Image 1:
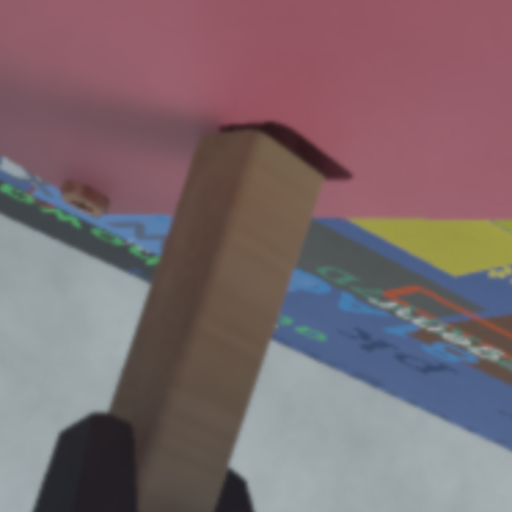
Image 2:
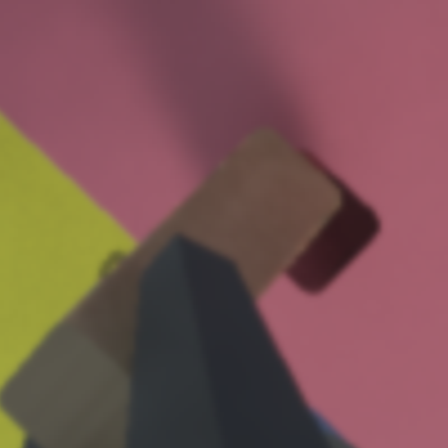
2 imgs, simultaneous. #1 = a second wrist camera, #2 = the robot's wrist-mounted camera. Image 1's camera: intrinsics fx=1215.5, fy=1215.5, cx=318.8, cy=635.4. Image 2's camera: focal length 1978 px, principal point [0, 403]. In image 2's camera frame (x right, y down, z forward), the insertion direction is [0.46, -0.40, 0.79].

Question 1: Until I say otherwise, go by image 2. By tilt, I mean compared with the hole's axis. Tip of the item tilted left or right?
Left

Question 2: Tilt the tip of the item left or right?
Right

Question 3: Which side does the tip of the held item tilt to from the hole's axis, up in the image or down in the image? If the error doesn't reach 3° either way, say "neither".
neither

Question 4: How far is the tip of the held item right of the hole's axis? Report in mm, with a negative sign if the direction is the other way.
-3.0

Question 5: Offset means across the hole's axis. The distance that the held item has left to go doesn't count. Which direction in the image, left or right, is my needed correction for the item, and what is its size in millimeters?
Right, 3.0 mm

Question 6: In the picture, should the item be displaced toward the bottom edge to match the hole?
Yes

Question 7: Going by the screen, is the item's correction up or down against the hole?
The correction is down on the screen.
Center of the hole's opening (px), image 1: [286, 152]
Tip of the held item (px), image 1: [261, 158]
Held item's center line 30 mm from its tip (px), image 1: [153, 483]
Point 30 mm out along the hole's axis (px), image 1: [167, 483]
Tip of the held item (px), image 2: [271, 196]
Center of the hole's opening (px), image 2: [306, 222]
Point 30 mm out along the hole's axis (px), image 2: [157, 369]
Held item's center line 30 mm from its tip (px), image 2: [127, 350]
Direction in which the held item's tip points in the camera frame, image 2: [0.43, -0.43, 0.79]
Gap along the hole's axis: 0.3 mm
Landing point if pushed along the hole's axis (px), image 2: [272, 195]
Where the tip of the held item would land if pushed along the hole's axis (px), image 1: [263, 155]

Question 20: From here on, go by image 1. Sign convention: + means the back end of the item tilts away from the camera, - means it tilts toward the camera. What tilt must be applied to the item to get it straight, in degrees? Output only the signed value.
+2

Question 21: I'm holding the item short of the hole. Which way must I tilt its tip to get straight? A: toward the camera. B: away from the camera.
A
